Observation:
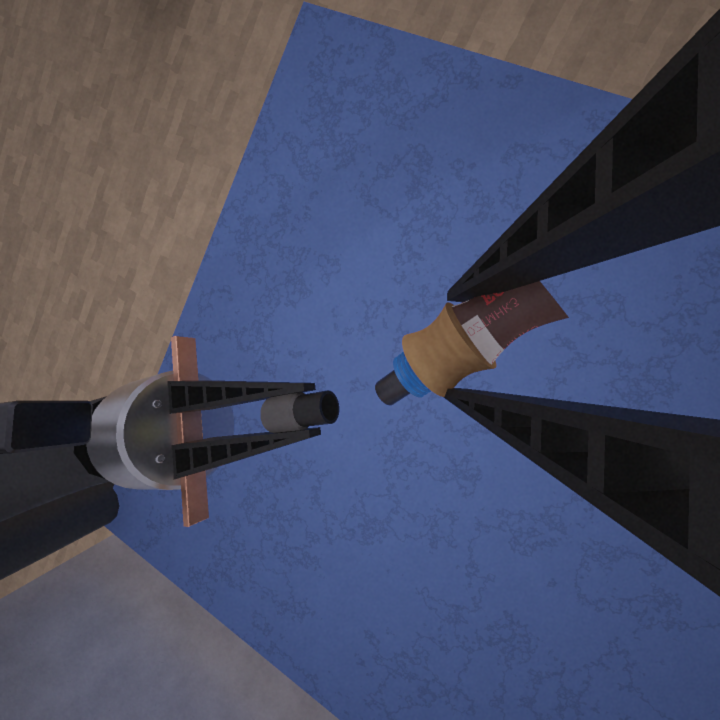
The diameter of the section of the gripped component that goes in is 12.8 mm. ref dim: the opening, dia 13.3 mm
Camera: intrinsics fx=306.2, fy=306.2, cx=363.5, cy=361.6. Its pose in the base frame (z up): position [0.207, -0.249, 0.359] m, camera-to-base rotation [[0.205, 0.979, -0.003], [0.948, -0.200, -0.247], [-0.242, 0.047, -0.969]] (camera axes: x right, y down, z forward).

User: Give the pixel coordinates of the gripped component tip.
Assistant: (384, 393)

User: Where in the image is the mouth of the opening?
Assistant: (329, 406)

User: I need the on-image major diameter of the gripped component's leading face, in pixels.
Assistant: 26

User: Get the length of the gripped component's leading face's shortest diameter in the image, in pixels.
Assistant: 13

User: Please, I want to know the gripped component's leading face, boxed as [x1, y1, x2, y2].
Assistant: [374, 382, 393, 405]

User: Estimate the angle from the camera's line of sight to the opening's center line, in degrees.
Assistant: 54

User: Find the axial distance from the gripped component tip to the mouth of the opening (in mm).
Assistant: 28.0

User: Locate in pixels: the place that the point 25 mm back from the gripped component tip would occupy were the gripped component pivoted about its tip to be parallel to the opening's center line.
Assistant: (437, 385)

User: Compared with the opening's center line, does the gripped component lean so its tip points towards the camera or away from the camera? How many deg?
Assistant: 8° away

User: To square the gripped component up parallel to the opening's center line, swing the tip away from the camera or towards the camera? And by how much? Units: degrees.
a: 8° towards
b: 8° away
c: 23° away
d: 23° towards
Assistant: a

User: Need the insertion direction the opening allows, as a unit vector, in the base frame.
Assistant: [0.00, -0.97, -0.24]

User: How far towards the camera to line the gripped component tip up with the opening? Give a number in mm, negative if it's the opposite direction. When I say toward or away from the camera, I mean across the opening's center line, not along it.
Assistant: 4.9

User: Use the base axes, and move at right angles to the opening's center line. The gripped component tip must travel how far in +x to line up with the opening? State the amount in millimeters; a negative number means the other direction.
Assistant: 1.8

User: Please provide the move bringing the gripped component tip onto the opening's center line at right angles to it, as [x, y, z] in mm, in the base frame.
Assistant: [1.8, -1.2, 5.0]

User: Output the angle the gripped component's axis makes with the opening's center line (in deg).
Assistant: 23
